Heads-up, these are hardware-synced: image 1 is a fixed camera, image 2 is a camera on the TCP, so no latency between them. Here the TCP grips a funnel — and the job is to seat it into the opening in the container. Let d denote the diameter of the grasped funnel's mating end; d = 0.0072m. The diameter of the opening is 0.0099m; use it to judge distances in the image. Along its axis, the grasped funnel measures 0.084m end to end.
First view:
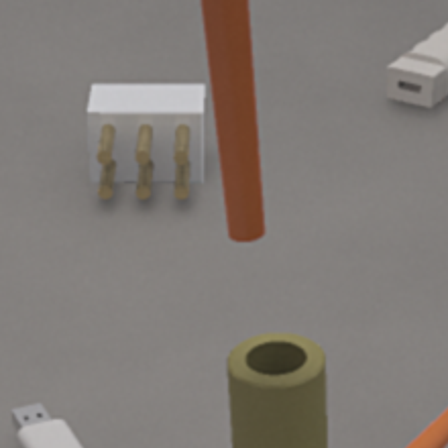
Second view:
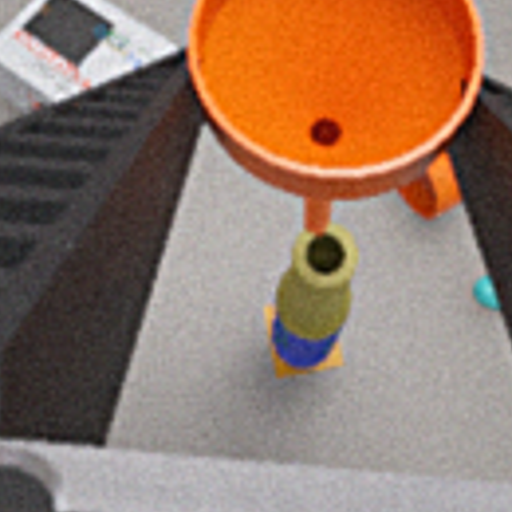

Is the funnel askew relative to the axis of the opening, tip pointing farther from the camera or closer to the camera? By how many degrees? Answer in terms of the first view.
1 deg closer
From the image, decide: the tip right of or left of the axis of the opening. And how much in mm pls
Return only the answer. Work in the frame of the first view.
4 mm left
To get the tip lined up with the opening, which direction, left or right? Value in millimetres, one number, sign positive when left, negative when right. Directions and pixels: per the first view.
-4
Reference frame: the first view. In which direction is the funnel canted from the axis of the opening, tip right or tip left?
Right
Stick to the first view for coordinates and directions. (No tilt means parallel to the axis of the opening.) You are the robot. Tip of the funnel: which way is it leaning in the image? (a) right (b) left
a
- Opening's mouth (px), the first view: (276, 358)
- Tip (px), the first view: (246, 233)
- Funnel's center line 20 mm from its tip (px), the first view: (235, 112)
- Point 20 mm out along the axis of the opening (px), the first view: (271, 249)
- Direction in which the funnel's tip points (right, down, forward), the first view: [0.11, 0.80, 0.59]
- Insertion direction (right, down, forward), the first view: [0.08, 0.79, 0.60]
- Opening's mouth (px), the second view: (325, 253)
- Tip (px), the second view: (316, 221)
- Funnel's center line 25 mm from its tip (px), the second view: (320, 181)
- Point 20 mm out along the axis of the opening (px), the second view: (331, 231)
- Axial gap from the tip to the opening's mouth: 24 mm
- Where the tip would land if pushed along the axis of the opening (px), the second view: (310, 249)
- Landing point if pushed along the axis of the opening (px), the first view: (253, 361)
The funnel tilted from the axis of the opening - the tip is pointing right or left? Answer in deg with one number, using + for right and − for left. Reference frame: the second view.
1
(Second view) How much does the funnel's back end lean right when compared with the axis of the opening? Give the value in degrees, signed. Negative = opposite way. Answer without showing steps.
-1
